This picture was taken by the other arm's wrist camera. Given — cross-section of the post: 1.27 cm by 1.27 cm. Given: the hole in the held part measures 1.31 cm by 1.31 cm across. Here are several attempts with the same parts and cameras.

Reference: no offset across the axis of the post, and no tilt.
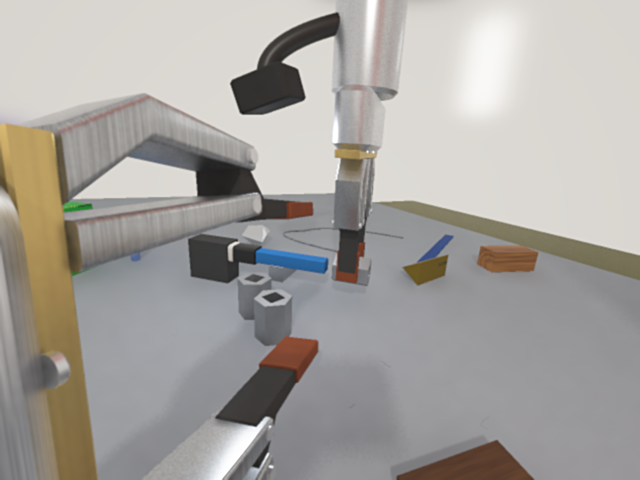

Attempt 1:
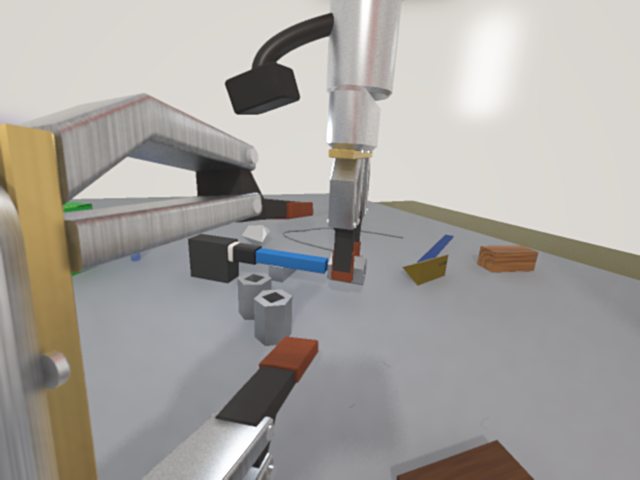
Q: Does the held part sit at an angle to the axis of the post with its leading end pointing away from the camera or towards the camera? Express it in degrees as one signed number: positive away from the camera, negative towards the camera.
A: 0
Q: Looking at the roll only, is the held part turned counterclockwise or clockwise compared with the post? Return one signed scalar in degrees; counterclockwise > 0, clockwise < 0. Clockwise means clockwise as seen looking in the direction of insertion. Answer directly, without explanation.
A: 0
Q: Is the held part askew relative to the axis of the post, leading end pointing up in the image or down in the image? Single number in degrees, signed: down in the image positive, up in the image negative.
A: 0
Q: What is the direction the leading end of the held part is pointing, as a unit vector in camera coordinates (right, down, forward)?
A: [-0.96, -0.12, 0.25]

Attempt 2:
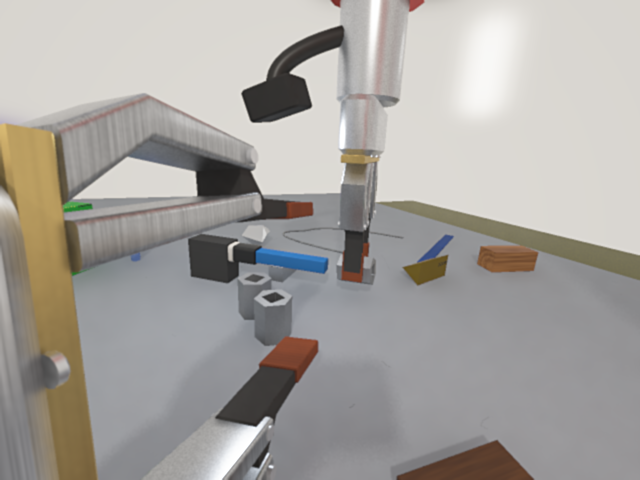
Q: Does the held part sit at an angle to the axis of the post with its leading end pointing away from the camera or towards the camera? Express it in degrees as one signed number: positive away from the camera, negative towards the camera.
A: 8
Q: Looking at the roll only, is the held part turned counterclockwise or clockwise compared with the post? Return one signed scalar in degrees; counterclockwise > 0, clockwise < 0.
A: 0
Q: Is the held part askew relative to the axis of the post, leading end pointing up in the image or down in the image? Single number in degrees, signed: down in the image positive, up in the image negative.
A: 2
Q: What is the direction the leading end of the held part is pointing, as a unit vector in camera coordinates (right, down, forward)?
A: [-0.93, -0.07, 0.37]
